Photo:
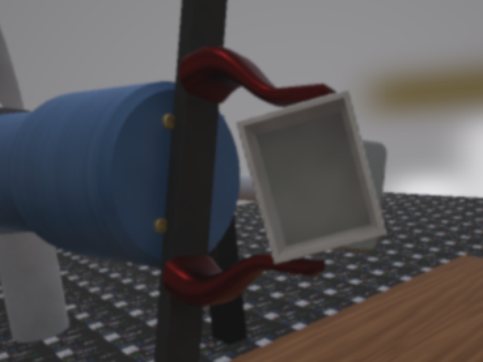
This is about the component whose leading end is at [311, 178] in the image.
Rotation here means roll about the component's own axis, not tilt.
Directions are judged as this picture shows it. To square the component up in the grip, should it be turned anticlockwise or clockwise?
clockwise

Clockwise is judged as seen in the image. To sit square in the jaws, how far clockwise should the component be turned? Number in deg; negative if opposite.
+19
